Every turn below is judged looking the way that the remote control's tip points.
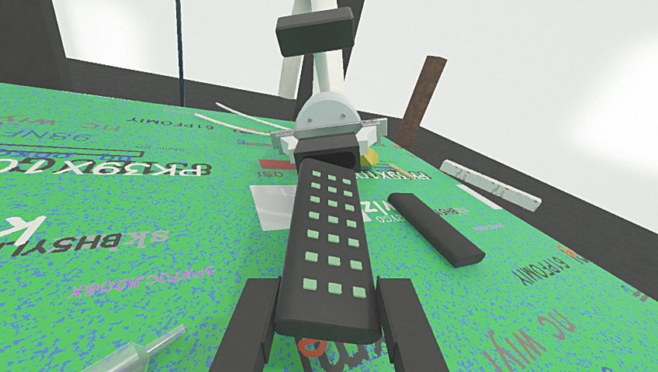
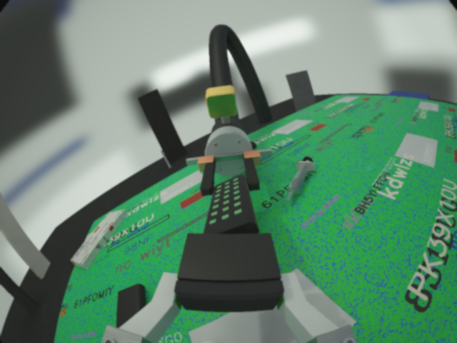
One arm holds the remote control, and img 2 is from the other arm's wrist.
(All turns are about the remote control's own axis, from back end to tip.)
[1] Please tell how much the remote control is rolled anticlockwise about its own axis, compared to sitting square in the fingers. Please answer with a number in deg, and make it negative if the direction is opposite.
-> -18
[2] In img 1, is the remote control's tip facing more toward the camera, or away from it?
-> Away
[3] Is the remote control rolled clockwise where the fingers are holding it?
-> Yes
